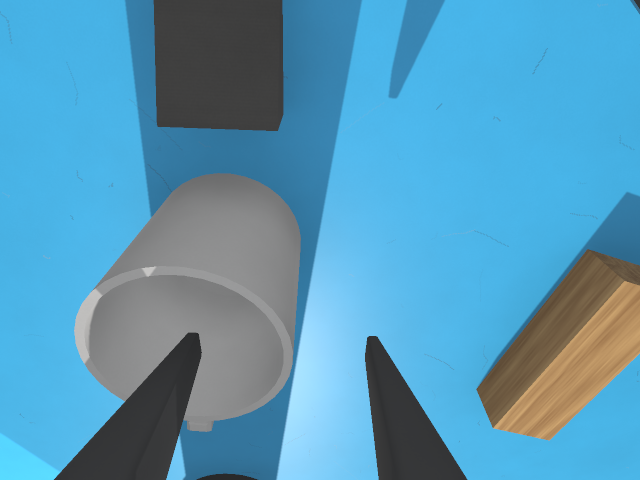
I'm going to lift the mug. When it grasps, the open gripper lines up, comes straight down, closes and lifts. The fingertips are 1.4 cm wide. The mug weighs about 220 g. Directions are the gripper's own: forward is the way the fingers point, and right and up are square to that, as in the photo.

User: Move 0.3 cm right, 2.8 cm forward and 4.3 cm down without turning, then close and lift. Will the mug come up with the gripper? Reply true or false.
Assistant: false

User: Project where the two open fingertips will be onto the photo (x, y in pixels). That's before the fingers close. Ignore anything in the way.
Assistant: [229, 363] and [358, 365]

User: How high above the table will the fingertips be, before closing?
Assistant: 4.8 cm

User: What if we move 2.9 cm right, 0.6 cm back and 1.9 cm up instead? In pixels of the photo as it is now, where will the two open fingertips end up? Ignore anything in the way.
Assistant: [268, 318] and [449, 322]

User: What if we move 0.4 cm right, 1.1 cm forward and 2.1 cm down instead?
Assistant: [220, 359] and [367, 361]

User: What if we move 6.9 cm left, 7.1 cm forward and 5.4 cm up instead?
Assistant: [81, 154] and [221, 159]

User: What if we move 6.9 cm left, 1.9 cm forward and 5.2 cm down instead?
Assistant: [87, 387] and [220, 389]

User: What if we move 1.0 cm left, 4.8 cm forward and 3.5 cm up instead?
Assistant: [197, 214] and [341, 218]

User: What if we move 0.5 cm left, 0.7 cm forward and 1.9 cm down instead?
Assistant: [199, 362] and [350, 365]

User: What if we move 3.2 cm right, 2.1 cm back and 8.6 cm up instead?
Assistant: [265, 157] and [530, 166]
